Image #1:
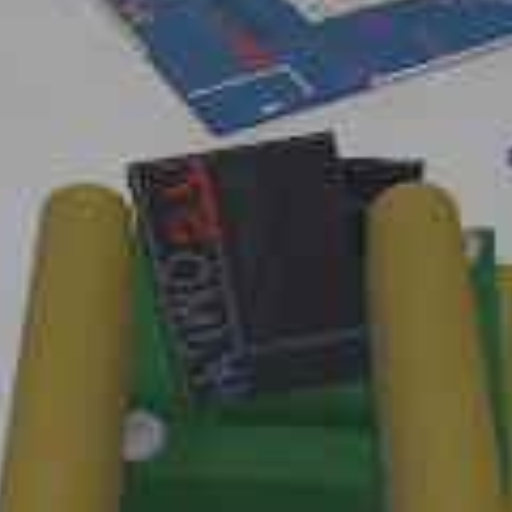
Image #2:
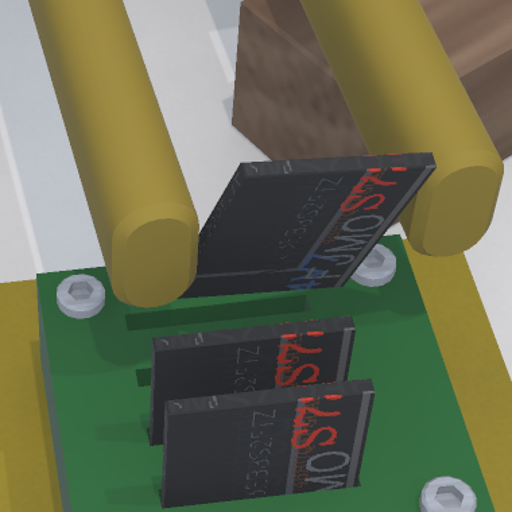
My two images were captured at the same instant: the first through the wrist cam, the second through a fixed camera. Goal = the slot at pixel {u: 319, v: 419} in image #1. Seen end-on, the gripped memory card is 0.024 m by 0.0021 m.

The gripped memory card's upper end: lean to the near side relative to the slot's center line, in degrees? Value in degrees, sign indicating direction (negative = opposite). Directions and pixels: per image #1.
-15
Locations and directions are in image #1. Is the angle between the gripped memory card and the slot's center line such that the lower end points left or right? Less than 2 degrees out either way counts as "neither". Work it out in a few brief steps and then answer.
Lower end at (279,389)
30 mm back along its center line: (232,166)
If it were straight, that would be at (281,197)
The difference has a component of 50.9 px left
At about 8.93 px/mm, that's 50.9 / 8.93 = 5.7 mm
Its upper end leans asin(5.7 / 30) = 11° that way, so its lower end points right
Final answer: right
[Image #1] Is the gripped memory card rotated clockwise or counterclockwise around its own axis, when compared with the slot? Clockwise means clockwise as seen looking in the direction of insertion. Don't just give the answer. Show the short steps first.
Across its lower end, its midline runs from (183,405) to (376,374)
Matched to the slot, that would run from (184,401) to (376,378)
So it's rolled about 4° counterclockwise
Final answer: counterclockwise
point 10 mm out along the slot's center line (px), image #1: (321,362)
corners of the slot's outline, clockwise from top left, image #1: (220,407), (418,415), (418,432), (218,424)
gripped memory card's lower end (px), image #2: (256,286)
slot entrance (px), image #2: (217,312)
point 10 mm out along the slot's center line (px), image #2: (221,264)
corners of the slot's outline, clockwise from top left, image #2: (124,314), (306,294), (311,310), (127,331)
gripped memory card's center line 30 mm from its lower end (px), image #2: (334,172)
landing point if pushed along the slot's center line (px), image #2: (254,309)
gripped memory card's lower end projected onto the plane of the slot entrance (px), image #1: (279,417)
